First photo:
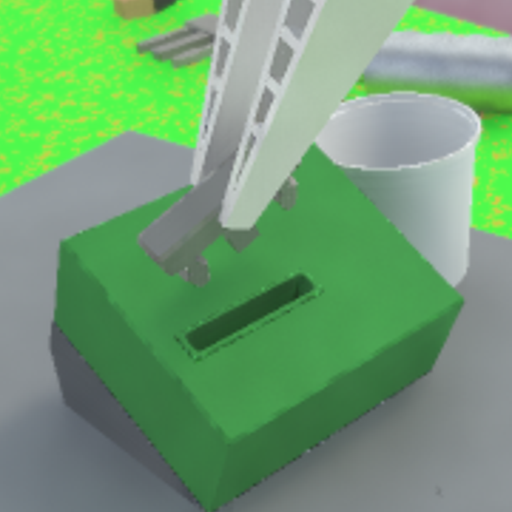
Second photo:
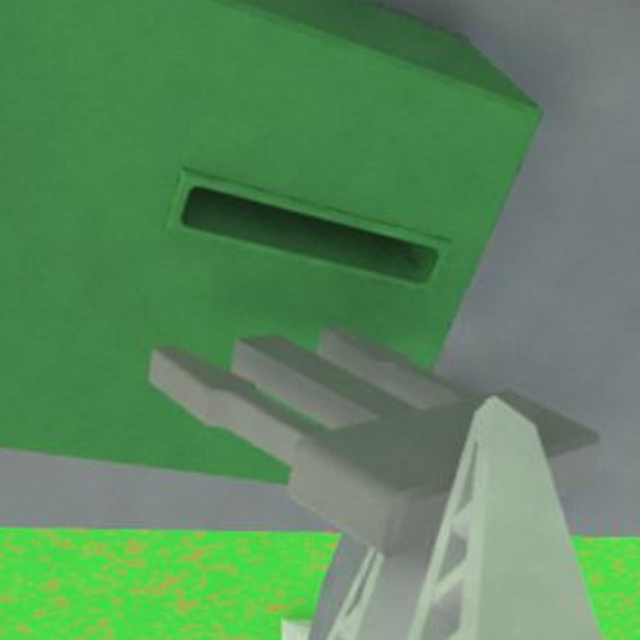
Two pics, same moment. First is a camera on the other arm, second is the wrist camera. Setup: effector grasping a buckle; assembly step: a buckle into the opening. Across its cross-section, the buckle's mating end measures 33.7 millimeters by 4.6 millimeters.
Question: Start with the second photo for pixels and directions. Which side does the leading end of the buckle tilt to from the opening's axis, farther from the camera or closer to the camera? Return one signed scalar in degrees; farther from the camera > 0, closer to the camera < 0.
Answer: -10
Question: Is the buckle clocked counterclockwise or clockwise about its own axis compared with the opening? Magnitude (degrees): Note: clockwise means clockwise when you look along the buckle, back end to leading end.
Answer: 5° counterclockwise
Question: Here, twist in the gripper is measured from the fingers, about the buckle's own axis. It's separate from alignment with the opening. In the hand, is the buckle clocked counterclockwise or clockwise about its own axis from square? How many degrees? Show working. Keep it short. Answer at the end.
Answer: Across its leading end, its midline runs from (248, 368) to (254, 334)
Square in the fingers, that would run from (246, 368) to (255, 334)
So it's rolled about 8° counterclockwise
Answer: 8° counterclockwise
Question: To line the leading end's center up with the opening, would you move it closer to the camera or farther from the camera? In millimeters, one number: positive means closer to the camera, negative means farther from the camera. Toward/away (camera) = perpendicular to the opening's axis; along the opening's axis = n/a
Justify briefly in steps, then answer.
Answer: The second photo: leading end at (251, 351), opening at (317, 238)
The first photo: leading end at (243, 238), opening at (252, 310)
Let g be the gap along the axis, d the offset away from the second photo's camera, and s the offset to the right in the second photo
s ≈ -13.7 mm
In the second photo it looks 8.8 mm out along the axis: 0.47 g + 0.88 d + 0.08 s = 8.8
In the first photo it looks 16.2 mm out along the axis: 0.59 g + 0.01 d - 0.81 s = 16.2
Solving: g = 8.5 mm, d = 6.7 mm
Answer: 6.7
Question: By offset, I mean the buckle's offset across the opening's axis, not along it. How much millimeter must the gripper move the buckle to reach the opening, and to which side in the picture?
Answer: 13.7 mm to the right
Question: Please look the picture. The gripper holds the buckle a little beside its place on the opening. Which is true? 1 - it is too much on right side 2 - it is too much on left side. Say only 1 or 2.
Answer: 2
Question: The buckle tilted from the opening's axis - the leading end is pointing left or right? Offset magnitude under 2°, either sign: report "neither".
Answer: Left
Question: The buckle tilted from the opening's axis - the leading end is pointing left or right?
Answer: Left
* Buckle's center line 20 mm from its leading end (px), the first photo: (232, 217)
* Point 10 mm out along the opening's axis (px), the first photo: (259, 285)
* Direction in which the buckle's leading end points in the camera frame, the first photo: [-0.09, 0.24, 0.97]
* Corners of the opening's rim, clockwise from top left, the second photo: (191, 183), (442, 249), (427, 285), (178, 225)
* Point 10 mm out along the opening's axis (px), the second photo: (335, 272)
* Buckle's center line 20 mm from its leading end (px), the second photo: (362, 411)
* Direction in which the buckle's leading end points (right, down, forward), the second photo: [-0.79, -0.39, 0.47]
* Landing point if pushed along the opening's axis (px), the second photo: (239, 319)
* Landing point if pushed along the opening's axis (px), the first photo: (237, 259)
